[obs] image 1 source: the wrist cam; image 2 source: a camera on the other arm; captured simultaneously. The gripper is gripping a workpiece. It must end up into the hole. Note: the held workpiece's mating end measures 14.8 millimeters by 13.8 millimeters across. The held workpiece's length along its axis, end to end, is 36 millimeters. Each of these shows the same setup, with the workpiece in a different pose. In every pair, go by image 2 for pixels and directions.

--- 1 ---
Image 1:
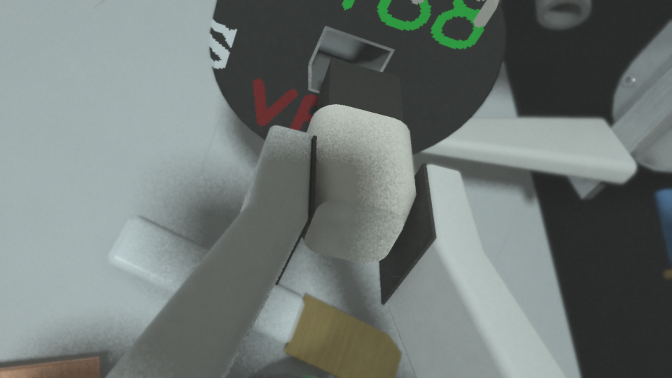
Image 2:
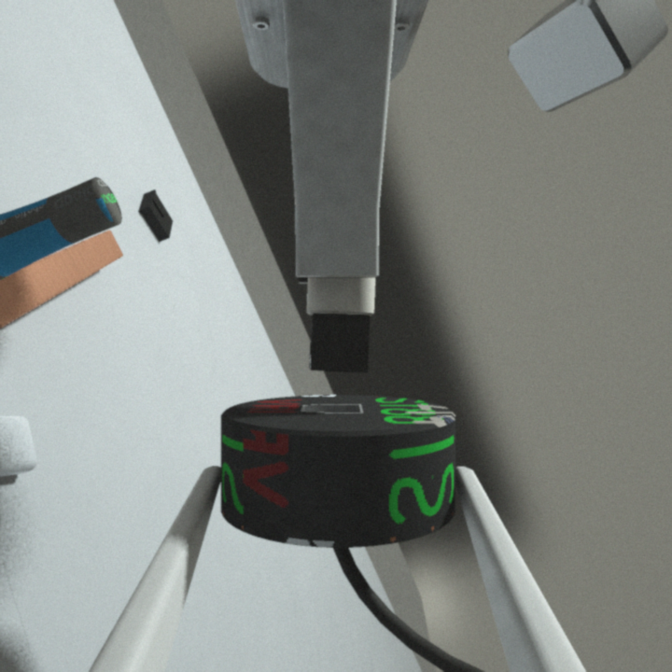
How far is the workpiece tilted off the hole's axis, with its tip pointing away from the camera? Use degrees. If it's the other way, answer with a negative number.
-2
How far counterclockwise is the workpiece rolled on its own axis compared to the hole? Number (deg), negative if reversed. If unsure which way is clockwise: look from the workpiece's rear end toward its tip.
5
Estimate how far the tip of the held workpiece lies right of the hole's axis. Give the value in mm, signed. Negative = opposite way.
1.4
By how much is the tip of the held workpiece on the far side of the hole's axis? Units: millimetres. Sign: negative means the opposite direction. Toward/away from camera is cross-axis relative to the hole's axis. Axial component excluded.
-1.1
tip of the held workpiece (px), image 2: [337, 370]

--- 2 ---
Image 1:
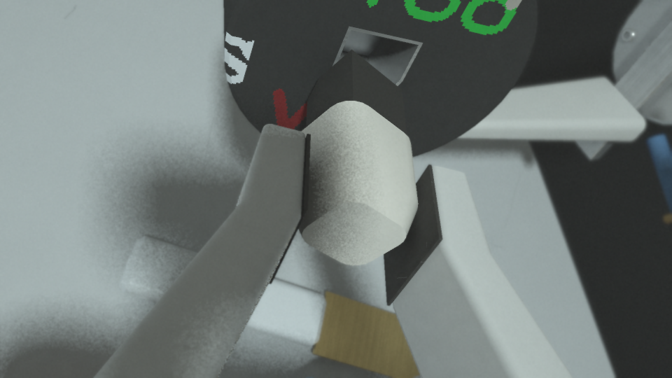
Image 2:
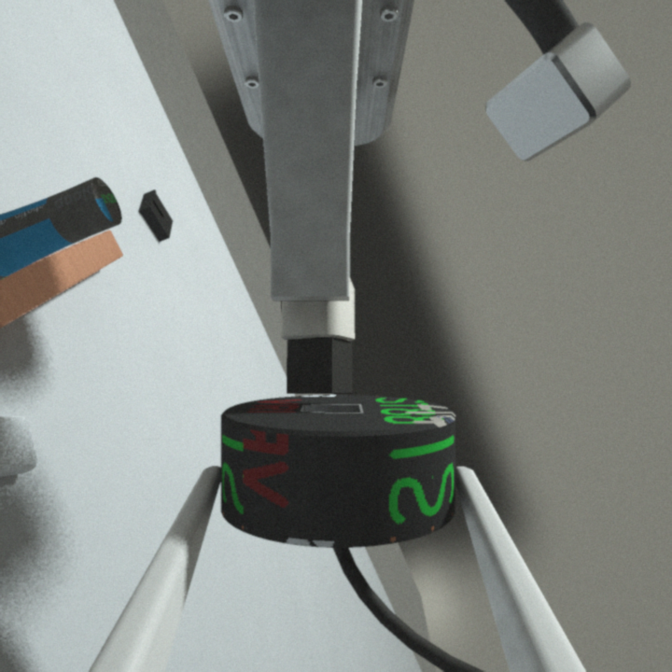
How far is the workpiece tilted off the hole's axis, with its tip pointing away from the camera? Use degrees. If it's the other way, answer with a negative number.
-8
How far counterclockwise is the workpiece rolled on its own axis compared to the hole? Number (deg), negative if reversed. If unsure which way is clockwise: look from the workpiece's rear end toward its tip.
-24
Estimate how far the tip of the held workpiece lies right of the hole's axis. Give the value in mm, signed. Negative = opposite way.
-3.8
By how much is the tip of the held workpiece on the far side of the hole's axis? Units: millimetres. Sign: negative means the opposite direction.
3.6
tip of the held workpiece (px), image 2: [318, 393]

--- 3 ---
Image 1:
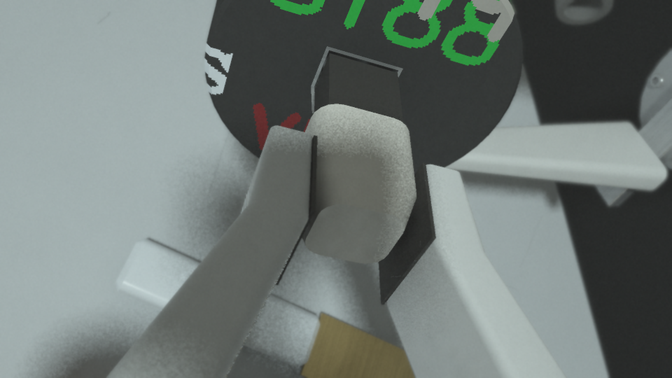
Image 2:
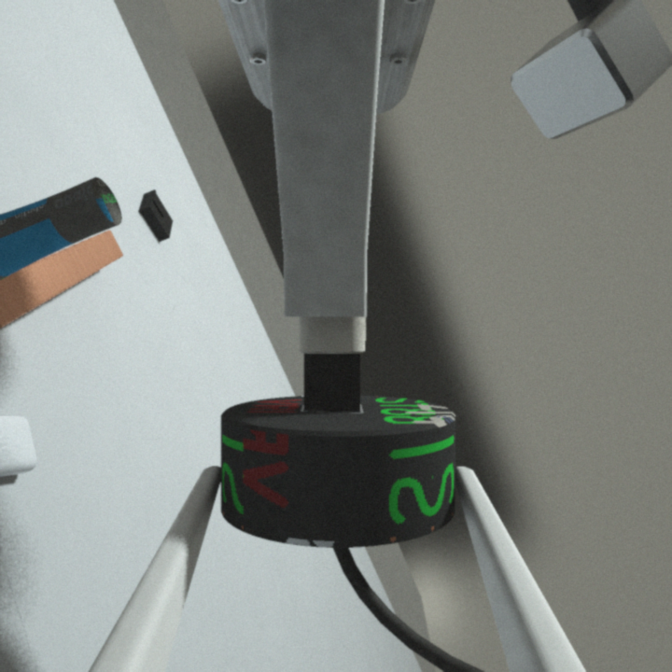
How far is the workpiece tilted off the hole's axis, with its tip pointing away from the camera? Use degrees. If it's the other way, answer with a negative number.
0
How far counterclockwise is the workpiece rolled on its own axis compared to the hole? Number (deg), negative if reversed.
0
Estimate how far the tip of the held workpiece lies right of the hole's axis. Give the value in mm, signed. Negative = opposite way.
0.0
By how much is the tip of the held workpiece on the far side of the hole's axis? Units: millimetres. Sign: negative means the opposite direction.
0.0
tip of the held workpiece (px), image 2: [332, 406]

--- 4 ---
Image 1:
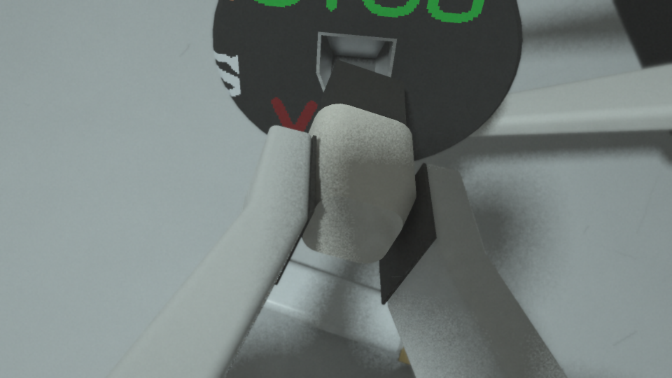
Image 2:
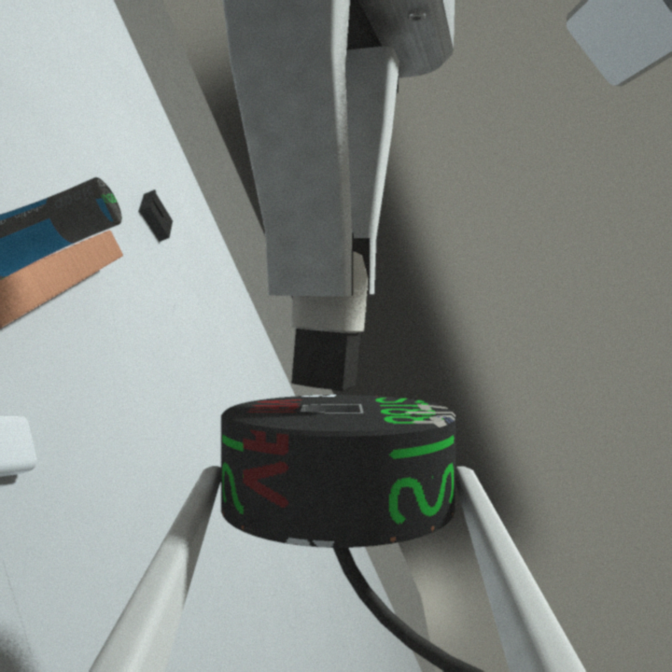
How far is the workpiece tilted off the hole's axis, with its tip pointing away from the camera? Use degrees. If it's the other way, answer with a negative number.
1
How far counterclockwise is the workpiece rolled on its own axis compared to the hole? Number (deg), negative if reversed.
-16
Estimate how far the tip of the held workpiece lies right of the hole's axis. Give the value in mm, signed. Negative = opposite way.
-2.5
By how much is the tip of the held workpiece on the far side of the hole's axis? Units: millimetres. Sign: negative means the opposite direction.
-1.1
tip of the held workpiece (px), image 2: [323, 385]
